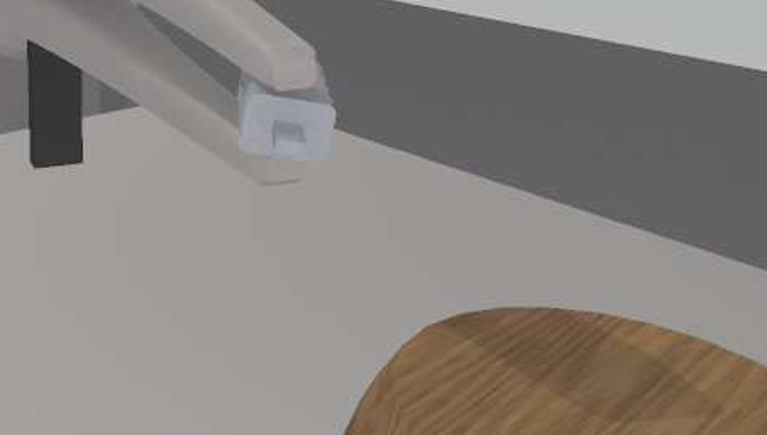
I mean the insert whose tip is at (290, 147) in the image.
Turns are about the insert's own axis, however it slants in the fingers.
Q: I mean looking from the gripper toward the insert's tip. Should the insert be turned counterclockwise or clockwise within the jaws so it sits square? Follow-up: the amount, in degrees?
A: Clockwise, 7.4°
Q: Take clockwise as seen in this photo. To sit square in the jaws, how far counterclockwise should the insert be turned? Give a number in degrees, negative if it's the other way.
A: 7.4
